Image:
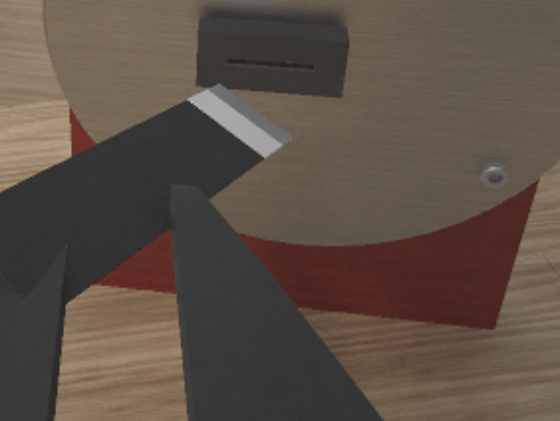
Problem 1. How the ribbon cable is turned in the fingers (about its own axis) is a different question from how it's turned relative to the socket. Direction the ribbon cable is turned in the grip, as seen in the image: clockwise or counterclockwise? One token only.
clockwise

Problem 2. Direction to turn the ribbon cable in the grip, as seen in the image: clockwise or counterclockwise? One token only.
counterclockwise

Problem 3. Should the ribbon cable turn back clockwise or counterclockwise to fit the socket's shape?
counterclockwise

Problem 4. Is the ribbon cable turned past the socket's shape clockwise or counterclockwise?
clockwise

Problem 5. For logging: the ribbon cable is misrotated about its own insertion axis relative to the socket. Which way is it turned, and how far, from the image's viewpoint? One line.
clockwise 19 degrees

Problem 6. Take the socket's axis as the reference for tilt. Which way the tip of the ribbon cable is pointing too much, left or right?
It points too much to the right.

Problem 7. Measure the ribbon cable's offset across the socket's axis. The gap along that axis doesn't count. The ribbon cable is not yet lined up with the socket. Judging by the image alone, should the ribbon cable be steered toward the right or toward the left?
Toward the right

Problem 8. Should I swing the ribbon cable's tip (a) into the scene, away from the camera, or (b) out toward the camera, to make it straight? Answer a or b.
b

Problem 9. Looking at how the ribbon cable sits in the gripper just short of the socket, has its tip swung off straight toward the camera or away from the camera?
Its tip has swung 20° away from the camera.

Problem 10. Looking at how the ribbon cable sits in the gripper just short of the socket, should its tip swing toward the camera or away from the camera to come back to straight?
Its tip should swing 20° toward the camera.
